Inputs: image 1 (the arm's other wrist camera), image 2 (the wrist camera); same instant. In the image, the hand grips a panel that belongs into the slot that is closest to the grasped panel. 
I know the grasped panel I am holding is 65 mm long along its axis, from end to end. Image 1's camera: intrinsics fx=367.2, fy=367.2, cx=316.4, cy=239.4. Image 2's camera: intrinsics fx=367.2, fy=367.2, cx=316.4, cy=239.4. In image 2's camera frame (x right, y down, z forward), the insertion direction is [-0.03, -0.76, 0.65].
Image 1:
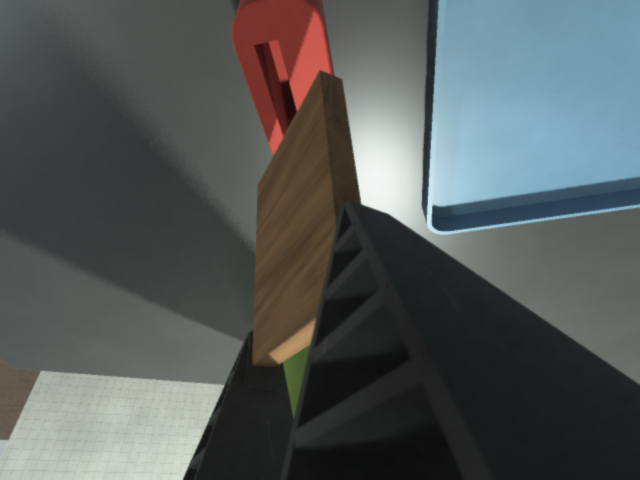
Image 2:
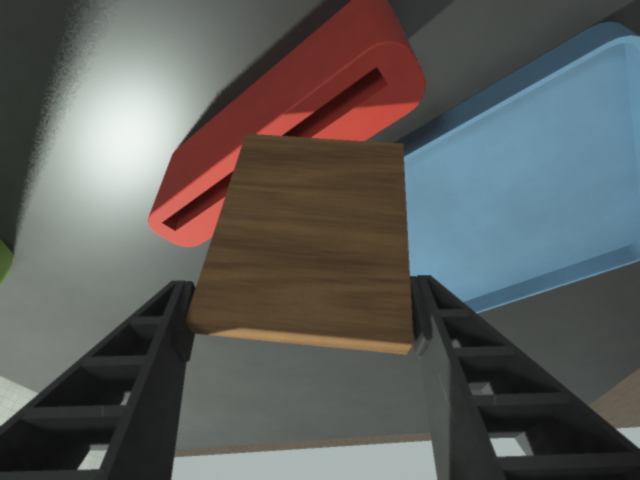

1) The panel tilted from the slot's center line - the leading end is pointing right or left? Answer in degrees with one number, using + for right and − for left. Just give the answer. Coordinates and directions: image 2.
8
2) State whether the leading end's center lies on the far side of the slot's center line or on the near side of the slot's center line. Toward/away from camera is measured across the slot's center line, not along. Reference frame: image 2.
Far side
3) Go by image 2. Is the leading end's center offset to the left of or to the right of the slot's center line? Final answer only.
Right
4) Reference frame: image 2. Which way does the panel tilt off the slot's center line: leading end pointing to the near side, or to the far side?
Near side
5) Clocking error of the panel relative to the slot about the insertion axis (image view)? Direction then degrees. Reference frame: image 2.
CW 38 deg
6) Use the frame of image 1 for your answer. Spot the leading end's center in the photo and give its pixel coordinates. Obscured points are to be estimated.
(293, 139)
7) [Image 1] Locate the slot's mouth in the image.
(288, 119)
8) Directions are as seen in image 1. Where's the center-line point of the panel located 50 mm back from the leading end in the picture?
(299, 281)
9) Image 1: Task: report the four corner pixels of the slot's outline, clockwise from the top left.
(253, 45), (277, 39), (313, 174), (296, 177)
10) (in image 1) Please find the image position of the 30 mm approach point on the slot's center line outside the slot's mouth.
(285, 175)
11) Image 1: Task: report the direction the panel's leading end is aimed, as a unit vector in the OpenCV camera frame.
[-0.06, -0.85, 0.52]
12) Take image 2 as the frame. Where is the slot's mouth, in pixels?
(318, 121)
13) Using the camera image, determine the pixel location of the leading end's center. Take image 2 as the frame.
(323, 146)
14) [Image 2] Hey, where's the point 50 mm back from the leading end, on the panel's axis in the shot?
(305, 281)
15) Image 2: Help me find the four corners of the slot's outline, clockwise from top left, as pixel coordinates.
(258, 152), (376, 66), (388, 84), (271, 164)
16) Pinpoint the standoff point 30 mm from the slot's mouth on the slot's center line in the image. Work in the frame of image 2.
(321, 177)
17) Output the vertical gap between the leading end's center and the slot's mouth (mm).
12.6 mm
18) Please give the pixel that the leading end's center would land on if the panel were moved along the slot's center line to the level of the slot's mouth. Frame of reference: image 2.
(322, 125)
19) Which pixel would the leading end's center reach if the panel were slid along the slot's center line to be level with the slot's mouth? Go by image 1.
(294, 117)
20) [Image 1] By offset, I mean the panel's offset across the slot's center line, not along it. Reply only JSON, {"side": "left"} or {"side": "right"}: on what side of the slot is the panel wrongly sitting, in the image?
{"side": "right"}
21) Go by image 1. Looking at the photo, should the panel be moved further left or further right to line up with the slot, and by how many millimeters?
Further left, 2.0 mm
